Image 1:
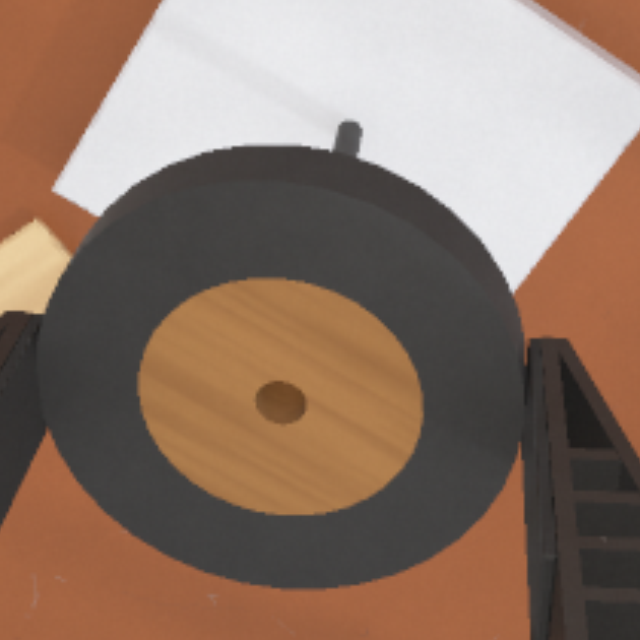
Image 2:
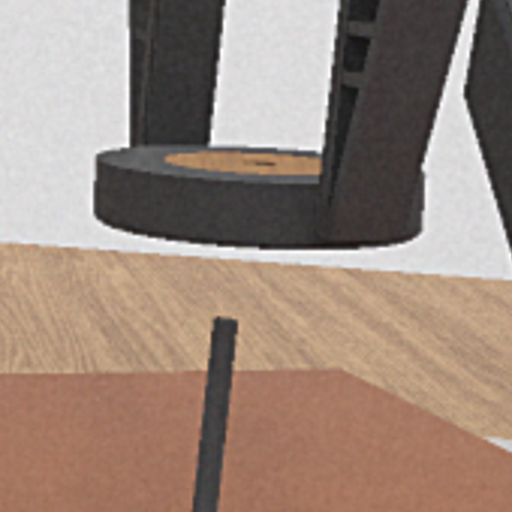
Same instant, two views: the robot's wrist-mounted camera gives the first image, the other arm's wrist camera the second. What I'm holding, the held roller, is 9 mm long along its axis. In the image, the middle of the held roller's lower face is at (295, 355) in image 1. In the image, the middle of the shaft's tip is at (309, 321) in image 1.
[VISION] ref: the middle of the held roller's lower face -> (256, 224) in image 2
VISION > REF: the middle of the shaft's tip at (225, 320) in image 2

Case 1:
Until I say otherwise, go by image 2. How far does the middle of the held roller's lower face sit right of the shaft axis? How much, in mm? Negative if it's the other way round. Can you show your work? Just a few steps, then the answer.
Leading end at (256, 224), shaft at (225, 320)
Gap along the axis ≈ 14.2 mm
Pushed straight on, it lands at (246, 319)
Its miss has a component of 20.3 px right
Scale that way ≈ 6.77 px/mm
Offset = 20.3 / 6.77 = 3.0 mm
Final answer: 3.0
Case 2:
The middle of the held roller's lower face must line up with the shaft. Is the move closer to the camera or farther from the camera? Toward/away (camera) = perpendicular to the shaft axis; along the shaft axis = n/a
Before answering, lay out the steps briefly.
Image 2: leading end at (256, 224), shaft at (225, 320)
Image 1: leading end at (295, 355), shaft at (309, 321)
Let g be the gap along the axis, d the offset away from image 2's camera, and s the offset to the right in image 2
s ≈ 3.0 mm
In image 2 it looks 14.3 mm out along the axis: 0.98 g + 0.21 d = 14.3
In image 1 it looks -0.8 mm across the axis (right is positive): -0.93 d + 0.38 s = -0.8
Solving: g = 14.1 mm, d = 2.1 mm
Final answer: Closer
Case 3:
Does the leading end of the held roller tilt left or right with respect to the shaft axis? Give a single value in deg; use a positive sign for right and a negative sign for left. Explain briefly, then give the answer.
Leading end at (256, 224)
10 mm back along its center line: (259, 157)
If it were straight, that would be at (264, 157)
The difference has a component of 4.3 px left
At about 6.76 px/mm, that's 4.3 / 6.76 = 0.6 mm
Its rear end leans asin(0.6 / 10) = 3° that way, so its leading end points right
Final answer: 3
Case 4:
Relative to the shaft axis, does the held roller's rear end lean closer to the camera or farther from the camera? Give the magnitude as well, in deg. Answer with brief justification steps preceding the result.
If it were straight, the held roller would be seen about 81° from end-on
It's seen about 82° from end-on
Its rear end leans 82 - 81 = 1° farther from the camera, so its leading end points closer to the camera
Final answer: 1 degree farther
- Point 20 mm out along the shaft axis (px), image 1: (290, 413)
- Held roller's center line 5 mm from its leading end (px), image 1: (287, 380)
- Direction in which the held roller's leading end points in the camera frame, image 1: [0.03, -0.53, 0.85]
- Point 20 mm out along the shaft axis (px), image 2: (240, 185)
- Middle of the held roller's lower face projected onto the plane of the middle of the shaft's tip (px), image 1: (308, 293)
